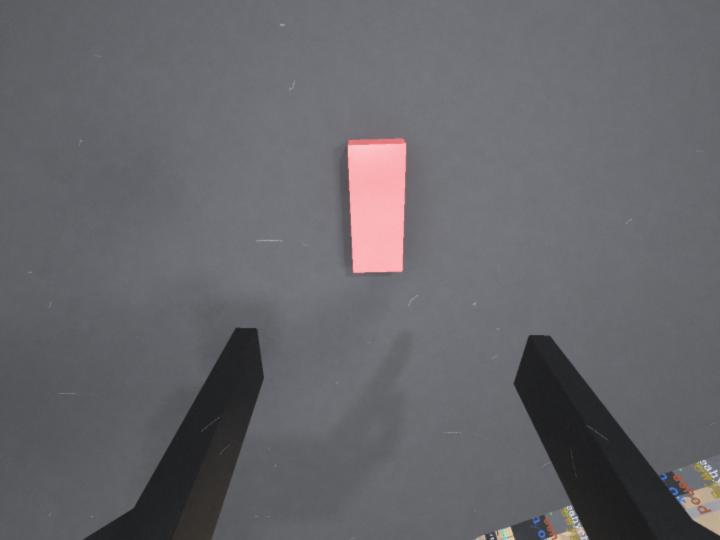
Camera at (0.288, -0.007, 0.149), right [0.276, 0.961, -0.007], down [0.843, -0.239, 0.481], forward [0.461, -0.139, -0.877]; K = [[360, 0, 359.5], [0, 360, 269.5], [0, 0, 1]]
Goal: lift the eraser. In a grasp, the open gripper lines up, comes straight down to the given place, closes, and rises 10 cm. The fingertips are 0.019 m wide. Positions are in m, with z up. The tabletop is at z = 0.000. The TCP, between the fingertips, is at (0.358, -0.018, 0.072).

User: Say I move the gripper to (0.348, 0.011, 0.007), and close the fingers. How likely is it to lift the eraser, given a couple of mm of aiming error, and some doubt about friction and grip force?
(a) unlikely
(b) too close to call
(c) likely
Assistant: b
